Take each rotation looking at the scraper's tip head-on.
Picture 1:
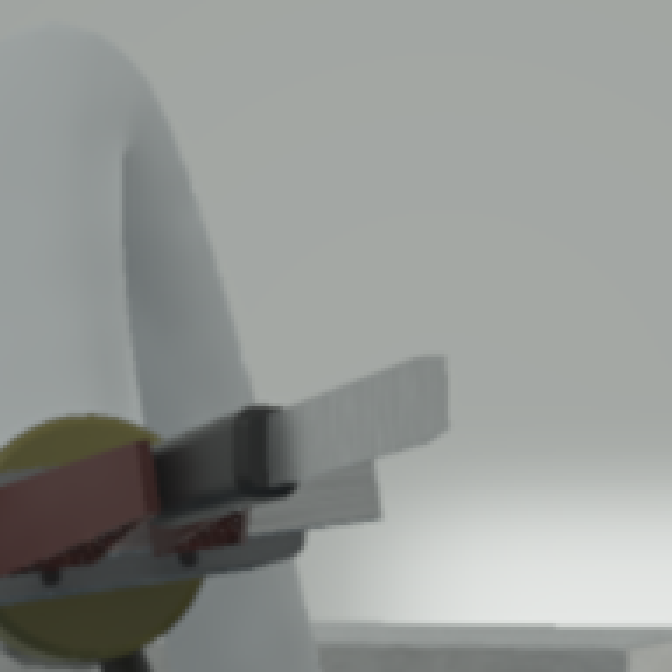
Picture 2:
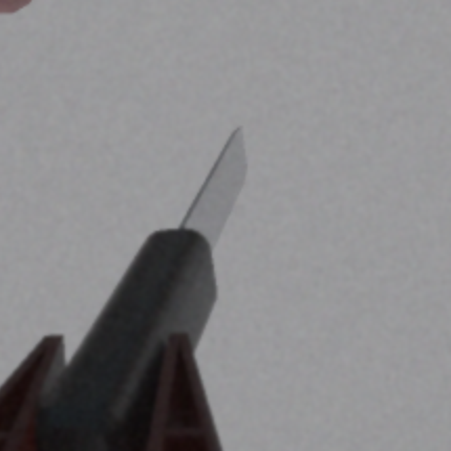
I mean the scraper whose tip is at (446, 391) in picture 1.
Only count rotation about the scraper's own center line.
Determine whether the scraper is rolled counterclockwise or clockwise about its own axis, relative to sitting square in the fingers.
clockwise

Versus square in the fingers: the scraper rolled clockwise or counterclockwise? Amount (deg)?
7° clockwise

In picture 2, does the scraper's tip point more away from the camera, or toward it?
away
